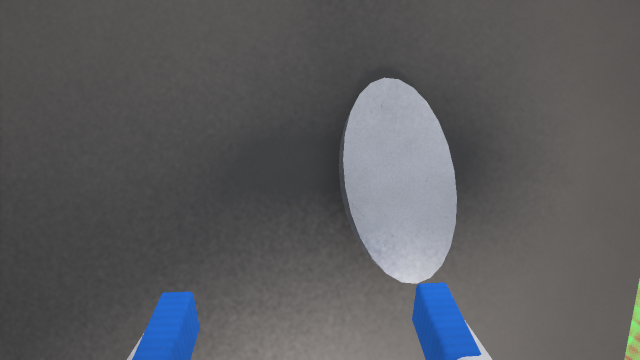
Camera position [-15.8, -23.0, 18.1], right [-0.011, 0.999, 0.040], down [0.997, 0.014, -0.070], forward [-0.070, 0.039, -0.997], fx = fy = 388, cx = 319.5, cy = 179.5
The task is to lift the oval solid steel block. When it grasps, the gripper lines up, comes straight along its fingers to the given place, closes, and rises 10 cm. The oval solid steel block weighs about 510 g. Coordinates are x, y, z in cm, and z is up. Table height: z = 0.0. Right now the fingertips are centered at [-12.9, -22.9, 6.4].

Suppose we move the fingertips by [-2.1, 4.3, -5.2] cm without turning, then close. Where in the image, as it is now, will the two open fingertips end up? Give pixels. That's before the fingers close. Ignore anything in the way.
[330, 229] and [475, 225]

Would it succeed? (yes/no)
yes
